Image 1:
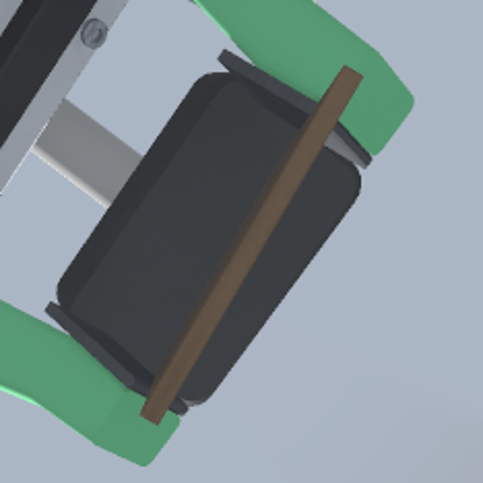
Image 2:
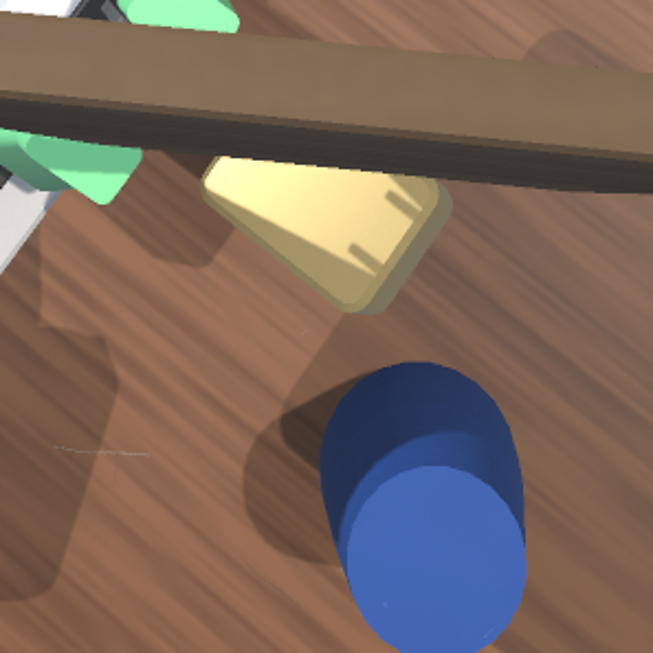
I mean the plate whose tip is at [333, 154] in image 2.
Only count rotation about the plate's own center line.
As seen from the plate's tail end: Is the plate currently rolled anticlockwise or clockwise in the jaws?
clockwise

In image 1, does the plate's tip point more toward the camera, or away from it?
toward

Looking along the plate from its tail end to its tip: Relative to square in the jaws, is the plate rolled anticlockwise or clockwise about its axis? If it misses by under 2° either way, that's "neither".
clockwise

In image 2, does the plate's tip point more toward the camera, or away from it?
away

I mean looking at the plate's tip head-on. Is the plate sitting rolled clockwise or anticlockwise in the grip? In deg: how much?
6° anticlockwise

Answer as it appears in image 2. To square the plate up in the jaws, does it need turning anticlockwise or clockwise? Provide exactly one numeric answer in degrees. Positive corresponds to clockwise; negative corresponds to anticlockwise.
-6
